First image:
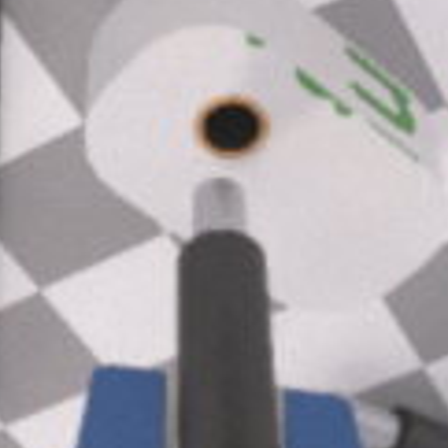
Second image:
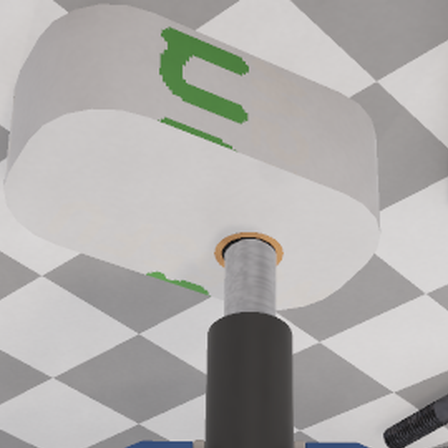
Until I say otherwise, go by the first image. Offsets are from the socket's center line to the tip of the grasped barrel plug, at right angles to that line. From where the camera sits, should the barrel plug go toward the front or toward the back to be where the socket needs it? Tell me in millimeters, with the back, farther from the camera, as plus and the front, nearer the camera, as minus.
-5.4 mm
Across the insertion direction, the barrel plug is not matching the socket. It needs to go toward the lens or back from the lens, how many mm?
Toward the lens, 5.4 mm.
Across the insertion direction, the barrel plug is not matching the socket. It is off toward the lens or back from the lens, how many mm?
Back from the lens, 5.4 mm.
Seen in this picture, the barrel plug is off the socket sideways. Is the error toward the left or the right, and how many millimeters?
Toward the left, 1.6 mm
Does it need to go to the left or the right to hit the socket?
right
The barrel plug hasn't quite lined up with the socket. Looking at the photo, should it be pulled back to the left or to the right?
It should be pulled back to the right.
